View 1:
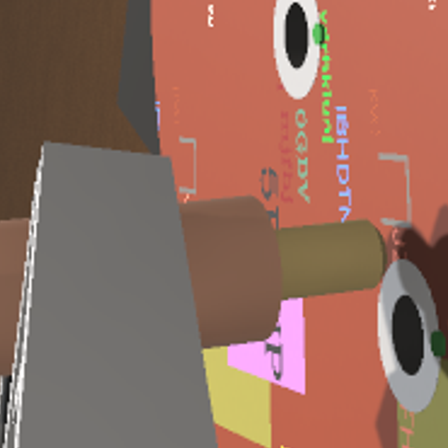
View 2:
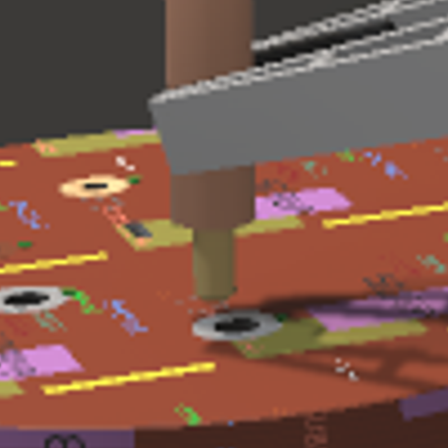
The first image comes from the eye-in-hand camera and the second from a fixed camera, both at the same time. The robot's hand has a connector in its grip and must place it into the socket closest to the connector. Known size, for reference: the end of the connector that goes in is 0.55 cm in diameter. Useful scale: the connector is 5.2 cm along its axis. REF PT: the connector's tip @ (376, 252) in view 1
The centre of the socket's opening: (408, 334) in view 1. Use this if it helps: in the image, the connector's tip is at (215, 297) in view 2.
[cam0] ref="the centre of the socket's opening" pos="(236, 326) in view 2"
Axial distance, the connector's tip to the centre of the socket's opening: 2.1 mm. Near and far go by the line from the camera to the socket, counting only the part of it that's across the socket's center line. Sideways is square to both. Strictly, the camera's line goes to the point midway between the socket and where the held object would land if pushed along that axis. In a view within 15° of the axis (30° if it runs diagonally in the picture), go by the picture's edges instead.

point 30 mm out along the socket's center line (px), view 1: (52, 365)
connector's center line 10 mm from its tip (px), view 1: (265, 265)
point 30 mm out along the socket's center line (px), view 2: (222, 101)
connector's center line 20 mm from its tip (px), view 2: (211, 150)
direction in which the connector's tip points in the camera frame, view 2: [0.01, 0.96, 0.29]
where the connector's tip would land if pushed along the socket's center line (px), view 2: (216, 313)
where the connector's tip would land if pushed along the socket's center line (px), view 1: (400, 251)
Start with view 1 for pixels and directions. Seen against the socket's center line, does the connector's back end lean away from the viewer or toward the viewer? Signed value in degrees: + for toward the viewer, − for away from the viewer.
1
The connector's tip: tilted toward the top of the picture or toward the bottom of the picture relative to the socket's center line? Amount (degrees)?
up, 3°
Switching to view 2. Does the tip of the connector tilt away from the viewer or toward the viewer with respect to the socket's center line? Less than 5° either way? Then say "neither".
neither
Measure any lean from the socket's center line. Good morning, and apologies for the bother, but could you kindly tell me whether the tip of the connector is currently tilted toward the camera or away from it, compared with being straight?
Away
